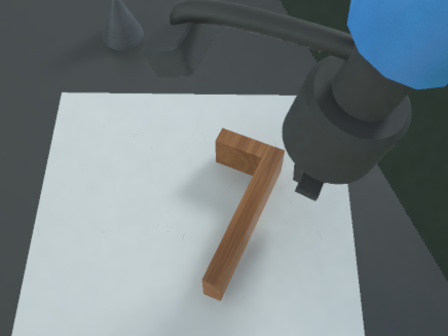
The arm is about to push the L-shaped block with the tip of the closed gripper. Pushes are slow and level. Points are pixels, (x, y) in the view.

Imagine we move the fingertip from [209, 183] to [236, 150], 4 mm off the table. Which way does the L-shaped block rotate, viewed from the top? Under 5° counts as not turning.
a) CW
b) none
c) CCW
a
